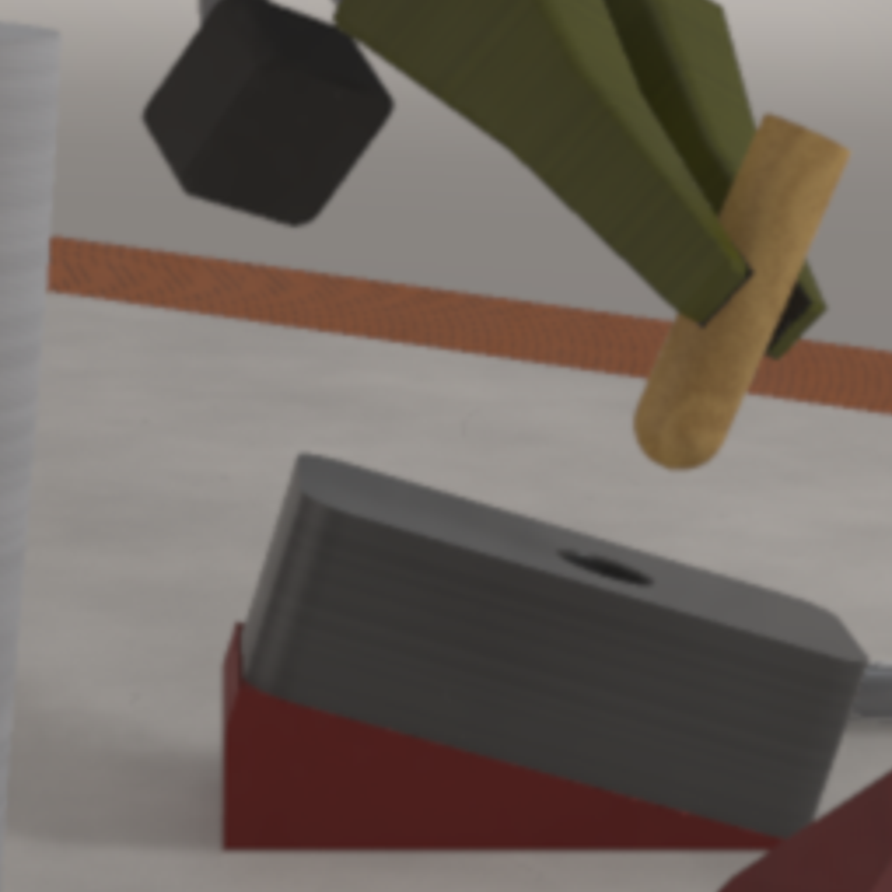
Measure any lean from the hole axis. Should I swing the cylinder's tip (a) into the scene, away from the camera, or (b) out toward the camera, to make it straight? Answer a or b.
a

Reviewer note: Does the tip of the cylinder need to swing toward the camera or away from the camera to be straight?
The tip needs to swing 7° away from the camera.

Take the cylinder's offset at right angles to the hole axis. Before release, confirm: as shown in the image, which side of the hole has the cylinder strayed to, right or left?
Right

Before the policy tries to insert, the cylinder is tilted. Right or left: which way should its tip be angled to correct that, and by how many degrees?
Right, 5 degrees

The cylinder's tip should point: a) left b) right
b
